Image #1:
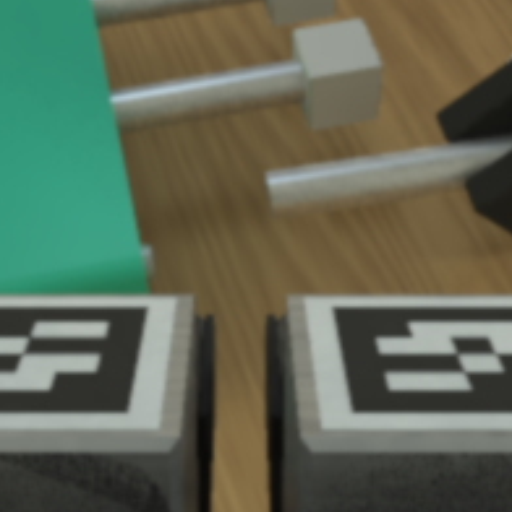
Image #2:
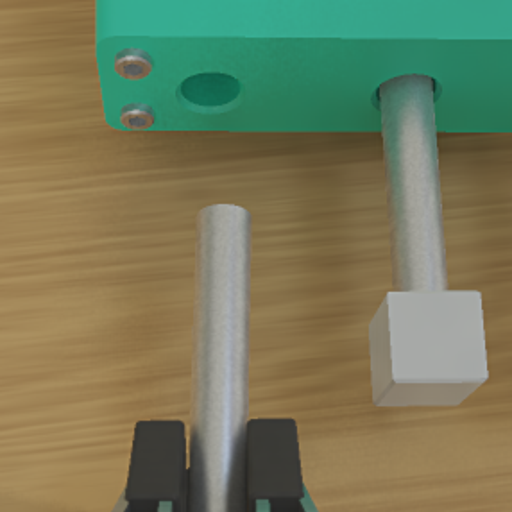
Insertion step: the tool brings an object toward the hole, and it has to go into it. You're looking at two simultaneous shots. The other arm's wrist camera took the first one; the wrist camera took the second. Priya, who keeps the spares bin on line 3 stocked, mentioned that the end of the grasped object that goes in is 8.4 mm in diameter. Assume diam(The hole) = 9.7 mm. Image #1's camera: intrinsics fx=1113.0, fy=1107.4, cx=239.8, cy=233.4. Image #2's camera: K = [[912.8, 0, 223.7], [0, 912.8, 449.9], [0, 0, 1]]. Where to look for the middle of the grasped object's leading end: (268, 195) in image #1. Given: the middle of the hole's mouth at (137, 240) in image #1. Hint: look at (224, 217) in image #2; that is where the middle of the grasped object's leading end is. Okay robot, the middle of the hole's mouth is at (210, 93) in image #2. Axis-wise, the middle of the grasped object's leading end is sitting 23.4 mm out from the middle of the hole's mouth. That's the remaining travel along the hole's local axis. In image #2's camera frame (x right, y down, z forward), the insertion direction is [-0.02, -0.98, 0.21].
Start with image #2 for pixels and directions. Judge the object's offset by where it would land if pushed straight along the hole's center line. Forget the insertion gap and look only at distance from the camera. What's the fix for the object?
Move it away from the camera.
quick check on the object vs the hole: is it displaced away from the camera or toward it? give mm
toward the camera, 3.5 mm
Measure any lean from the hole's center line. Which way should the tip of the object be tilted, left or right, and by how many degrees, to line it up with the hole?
Left, 3 degrees
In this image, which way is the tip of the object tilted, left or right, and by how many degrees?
Right, 3 degrees
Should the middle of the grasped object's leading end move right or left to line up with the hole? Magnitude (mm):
Left, 1.6 mm
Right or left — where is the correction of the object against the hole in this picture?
Left
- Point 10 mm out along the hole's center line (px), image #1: (194, 229)
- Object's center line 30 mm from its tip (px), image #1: (438, 169)
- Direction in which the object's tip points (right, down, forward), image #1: [-0.99, 0.15, -0.07]
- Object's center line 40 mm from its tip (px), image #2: (217, 475)
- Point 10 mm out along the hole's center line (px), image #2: (212, 150)
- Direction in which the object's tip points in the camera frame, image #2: [0.02, -0.98, 0.22]
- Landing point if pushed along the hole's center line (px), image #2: (220, 80)
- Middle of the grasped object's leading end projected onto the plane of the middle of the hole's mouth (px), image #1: (133, 220)
